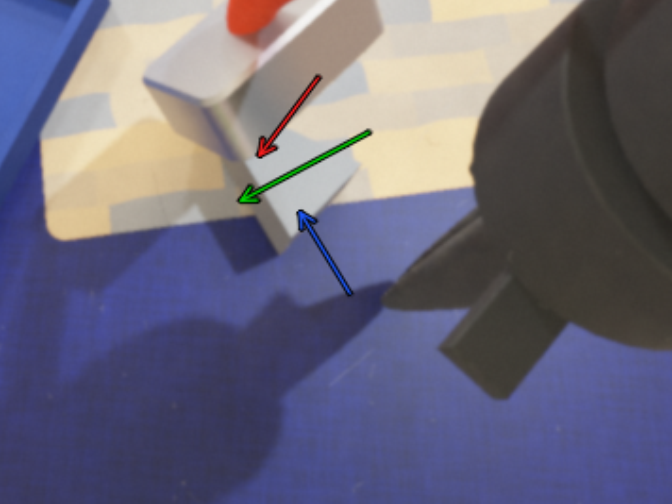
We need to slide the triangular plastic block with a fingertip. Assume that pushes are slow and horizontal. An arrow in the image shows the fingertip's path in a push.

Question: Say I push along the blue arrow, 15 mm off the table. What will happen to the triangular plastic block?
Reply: It slides along with almost no turn.
